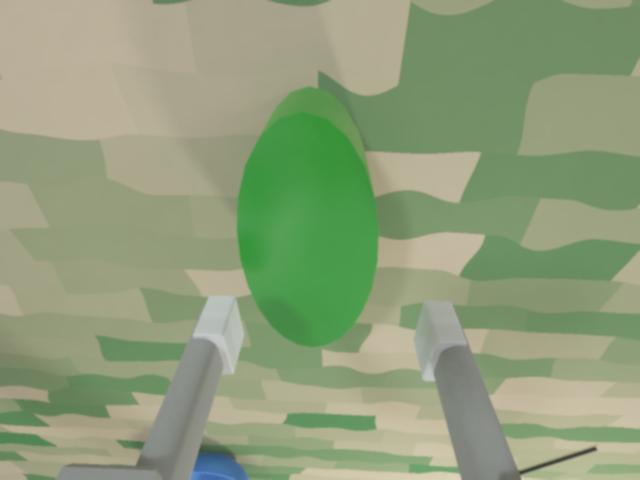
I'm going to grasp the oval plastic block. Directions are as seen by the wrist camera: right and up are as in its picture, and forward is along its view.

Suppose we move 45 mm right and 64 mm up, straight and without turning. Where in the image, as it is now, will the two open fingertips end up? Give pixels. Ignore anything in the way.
[367, 134] and [546, 136]

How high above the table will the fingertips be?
11 mm

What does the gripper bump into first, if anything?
The oval plastic block
